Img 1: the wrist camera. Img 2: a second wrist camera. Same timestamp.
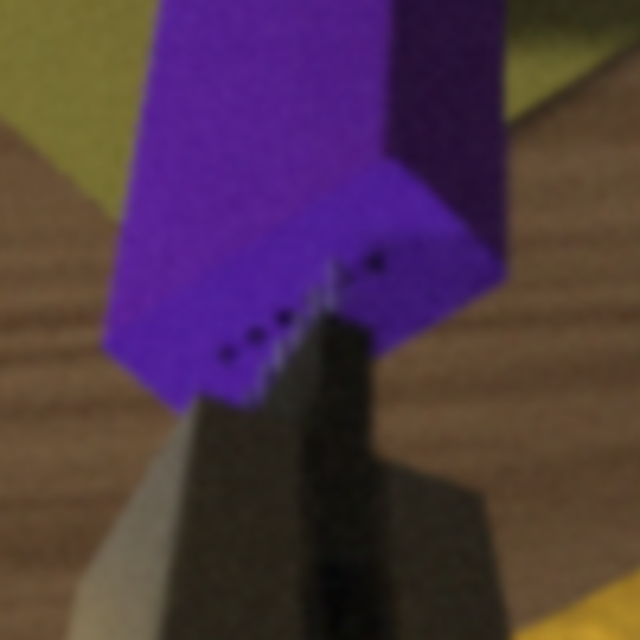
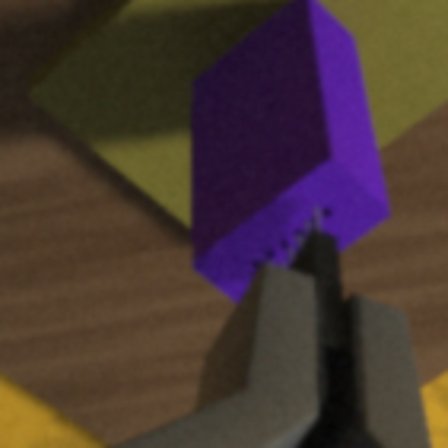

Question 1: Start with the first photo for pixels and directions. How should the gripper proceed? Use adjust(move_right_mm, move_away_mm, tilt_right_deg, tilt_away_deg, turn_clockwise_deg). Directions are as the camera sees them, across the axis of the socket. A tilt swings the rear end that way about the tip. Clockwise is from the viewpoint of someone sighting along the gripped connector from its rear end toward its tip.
adjust(0.5, -0.5, -2, 0, 23)
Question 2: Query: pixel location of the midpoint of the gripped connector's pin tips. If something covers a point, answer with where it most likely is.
(292, 328)
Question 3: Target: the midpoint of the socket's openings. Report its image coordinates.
(302, 310)
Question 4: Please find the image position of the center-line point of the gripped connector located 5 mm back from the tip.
(290, 380)
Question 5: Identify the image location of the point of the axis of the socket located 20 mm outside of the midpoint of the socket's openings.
(284, 528)
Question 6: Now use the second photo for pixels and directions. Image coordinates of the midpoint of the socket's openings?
(289, 239)
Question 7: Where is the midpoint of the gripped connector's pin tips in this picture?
(294, 243)
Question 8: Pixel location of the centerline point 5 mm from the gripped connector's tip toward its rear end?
(295, 267)
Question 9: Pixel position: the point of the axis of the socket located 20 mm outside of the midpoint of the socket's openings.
(300, 341)
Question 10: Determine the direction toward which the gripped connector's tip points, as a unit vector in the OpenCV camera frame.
[-0.07, -0.65, 0.76]
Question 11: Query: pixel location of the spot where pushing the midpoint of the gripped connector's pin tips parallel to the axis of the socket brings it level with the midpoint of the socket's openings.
(293, 236)
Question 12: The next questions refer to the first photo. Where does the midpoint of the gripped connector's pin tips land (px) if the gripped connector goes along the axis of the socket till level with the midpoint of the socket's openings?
(293, 315)
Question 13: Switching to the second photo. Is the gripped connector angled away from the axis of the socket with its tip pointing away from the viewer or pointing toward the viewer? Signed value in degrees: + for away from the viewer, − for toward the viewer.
0
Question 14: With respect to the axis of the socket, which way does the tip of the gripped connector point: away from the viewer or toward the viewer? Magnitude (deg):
0°
